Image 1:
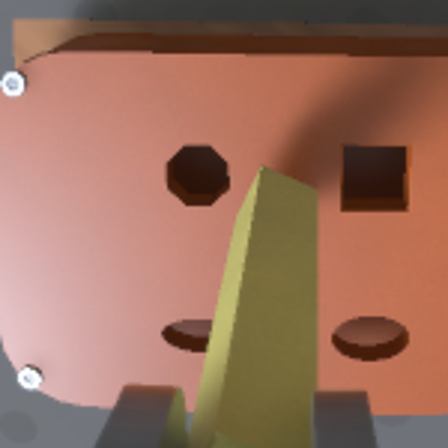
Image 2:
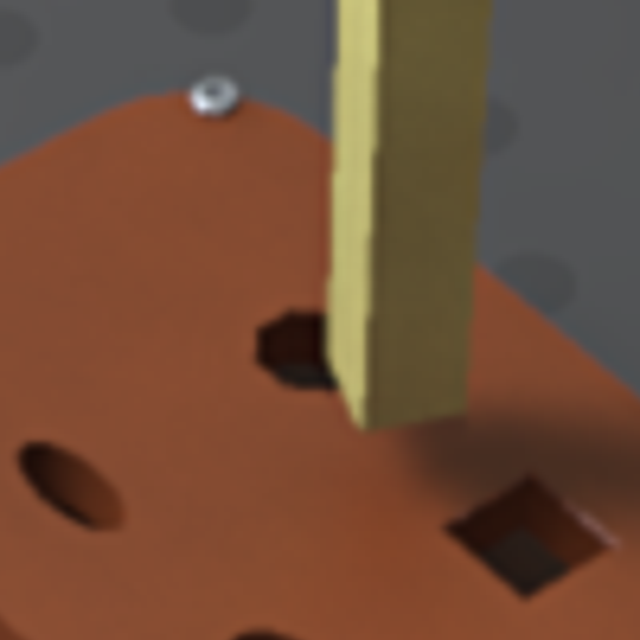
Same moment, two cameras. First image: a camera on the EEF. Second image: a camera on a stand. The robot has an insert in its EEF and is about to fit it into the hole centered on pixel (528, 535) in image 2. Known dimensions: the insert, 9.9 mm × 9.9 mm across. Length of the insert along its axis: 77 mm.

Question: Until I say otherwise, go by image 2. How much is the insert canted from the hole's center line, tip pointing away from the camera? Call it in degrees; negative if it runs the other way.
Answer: 2
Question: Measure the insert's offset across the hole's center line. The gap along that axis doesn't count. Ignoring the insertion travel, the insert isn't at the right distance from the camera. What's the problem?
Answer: It's too far from the camera.
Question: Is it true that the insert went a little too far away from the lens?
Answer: Yes
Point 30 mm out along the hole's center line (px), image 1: (391, 234)
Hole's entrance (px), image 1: (376, 178)
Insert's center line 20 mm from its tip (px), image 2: (404, 227)
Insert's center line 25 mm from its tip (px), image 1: (269, 265)
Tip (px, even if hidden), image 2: (397, 387)
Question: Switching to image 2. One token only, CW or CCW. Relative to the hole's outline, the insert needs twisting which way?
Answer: CCW
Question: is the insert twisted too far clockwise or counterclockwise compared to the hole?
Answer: clockwise
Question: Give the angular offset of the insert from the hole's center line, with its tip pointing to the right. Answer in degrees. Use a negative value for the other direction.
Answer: 3
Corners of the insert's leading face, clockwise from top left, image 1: (263, 167), (314, 190), (290, 237), (239, 215)
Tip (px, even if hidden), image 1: (277, 203)
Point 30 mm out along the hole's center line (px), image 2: (567, 292)
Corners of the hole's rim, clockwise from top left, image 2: (442, 527), (531, 473), (614, 544), (525, 598)
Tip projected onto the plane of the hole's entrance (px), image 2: (390, 444)
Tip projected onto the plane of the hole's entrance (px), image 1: (278, 190)
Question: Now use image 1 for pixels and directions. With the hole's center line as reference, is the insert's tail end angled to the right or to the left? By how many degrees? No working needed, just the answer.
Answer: 1° left
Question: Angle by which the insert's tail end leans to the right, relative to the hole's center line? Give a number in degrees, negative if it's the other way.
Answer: -1
